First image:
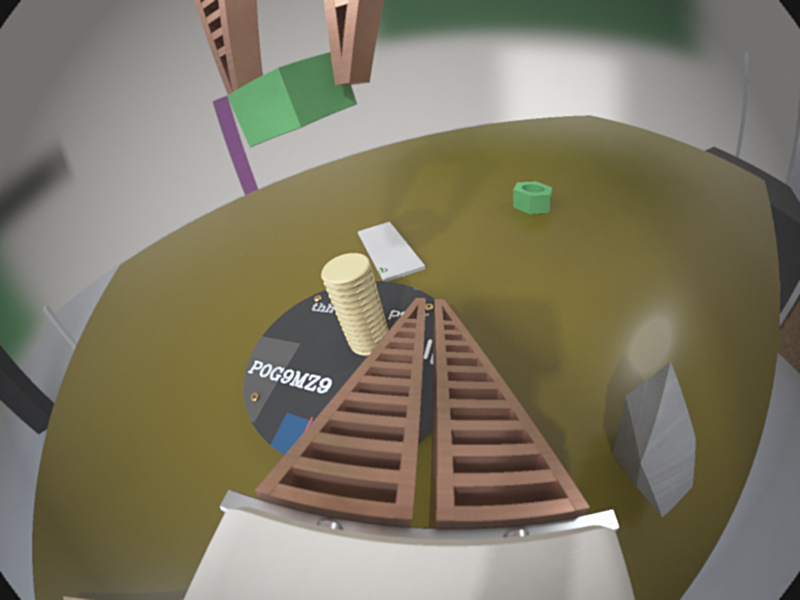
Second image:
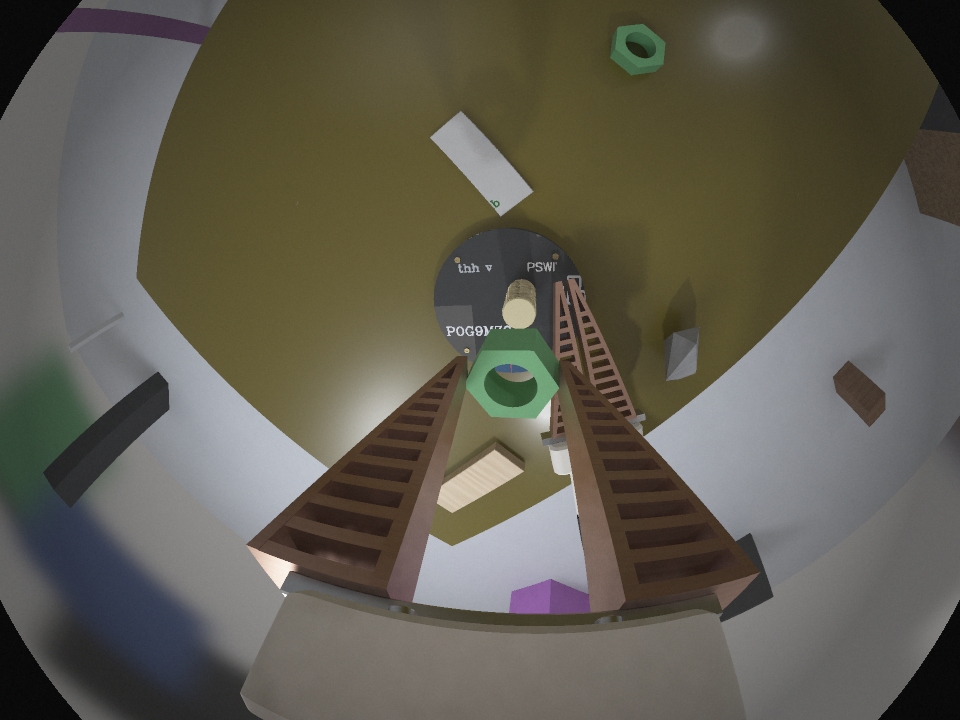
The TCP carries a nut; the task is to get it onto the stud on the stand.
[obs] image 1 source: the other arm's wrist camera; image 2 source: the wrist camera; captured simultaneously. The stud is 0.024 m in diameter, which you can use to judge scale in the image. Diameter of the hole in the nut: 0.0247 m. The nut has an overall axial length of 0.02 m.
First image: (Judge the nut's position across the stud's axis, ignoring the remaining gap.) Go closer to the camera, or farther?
Farther.
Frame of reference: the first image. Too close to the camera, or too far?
Too close.
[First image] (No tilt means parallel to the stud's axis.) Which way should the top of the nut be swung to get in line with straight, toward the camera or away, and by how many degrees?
Away from the camera, 2°
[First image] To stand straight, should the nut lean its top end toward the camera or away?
away
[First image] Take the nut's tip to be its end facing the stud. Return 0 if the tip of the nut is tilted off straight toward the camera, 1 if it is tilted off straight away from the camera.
1
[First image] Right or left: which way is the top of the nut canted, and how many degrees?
Left, 6 degrees
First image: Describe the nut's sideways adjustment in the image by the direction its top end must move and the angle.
Right, 6°
